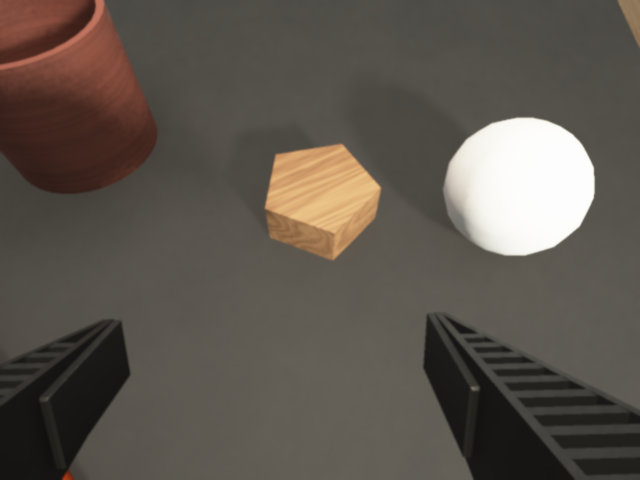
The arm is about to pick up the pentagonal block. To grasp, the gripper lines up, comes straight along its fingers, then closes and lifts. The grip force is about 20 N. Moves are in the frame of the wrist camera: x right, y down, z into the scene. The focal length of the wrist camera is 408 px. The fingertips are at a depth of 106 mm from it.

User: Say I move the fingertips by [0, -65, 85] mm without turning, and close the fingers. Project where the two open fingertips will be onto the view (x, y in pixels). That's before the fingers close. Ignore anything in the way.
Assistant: [213, 159] and [378, 156]

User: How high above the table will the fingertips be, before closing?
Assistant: 38 mm

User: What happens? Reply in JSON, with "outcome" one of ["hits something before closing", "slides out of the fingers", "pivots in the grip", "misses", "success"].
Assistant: {"outcome": "misses"}
